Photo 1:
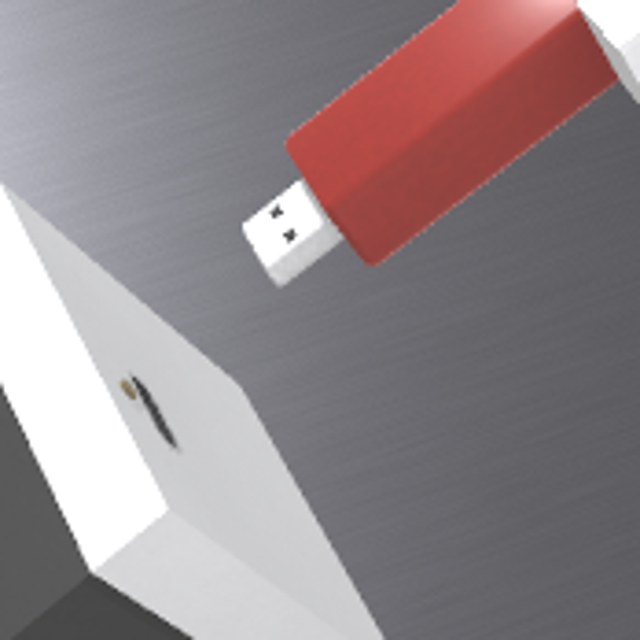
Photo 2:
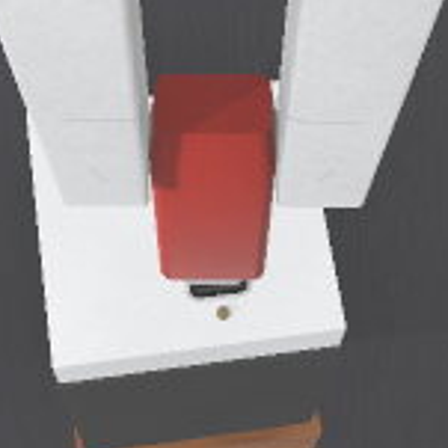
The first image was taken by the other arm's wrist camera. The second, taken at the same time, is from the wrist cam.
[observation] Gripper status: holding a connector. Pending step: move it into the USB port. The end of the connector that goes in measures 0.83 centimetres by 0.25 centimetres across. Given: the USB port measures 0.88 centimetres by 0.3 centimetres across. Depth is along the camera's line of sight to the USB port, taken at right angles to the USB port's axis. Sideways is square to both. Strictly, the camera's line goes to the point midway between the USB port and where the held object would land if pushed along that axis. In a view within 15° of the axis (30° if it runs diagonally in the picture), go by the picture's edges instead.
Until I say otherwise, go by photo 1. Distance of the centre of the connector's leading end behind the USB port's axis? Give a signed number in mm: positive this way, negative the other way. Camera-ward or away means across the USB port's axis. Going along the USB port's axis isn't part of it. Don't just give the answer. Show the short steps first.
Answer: Photo 1: tip at (259, 257), USB port at (154, 412)
Photo 2: tip at (212, 276), USB port at (218, 286)
Let g be the gap along the axis, d the offset away from photo 1's camera, and s the offset downward in photo 1
s ≈ -4.3 mm
In photo 1 it looks 15.1 mm out along the axis: 0.98 g + 0.21 d = 15.1
In photo 2 it looks -0.9 mm across the axis (right is positive): -0.82 d + 0.57 s = -0.9
Solving: g = 15.8 mm, d = -1.9 mm
Answer: -1.9
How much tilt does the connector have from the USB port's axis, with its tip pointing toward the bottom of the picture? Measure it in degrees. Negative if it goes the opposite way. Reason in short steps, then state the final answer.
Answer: Tip at (259, 257)
30 mm back along its center line: (551, 30)
If it were straight, that would be at (543, 17)
The difference has a component of 14.3 px toward the bottom of the picture
At about 12.61 px/mm, that's 14.3 / 12.61 = 1.1 mm
Its rear end leans asin(1.1 / 30) = 2° that way, so its tip points toward the top of the picture
Answer: -2
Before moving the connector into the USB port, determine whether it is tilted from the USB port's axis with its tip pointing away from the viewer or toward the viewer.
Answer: Toward
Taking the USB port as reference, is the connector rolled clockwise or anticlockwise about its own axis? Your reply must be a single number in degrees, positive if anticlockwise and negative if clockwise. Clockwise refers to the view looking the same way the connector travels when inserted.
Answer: -9
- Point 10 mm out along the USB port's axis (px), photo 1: (241, 339)
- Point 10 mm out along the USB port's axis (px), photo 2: (220, 261)
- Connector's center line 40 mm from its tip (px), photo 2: (213, 110)
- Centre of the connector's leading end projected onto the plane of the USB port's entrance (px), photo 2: (210, 315)
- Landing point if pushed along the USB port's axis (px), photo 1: (119, 376)
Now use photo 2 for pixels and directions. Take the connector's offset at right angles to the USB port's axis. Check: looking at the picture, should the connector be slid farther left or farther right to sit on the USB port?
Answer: Farther right
